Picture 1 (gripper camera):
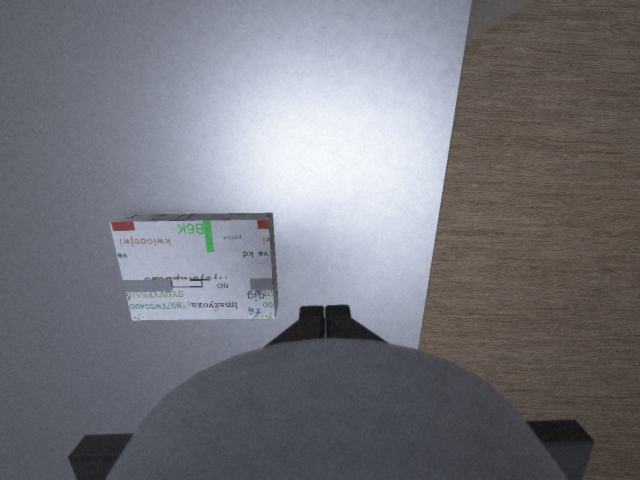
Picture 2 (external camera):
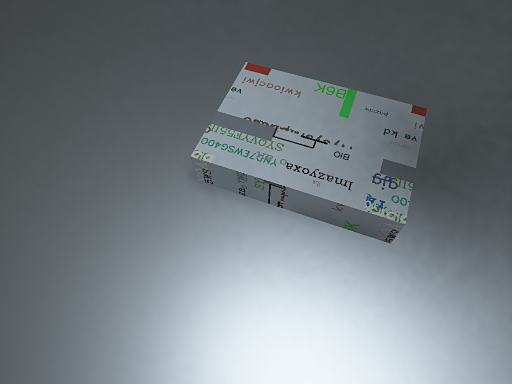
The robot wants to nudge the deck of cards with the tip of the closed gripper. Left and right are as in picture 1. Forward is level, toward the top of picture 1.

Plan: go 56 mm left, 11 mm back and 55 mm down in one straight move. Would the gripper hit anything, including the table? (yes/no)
no
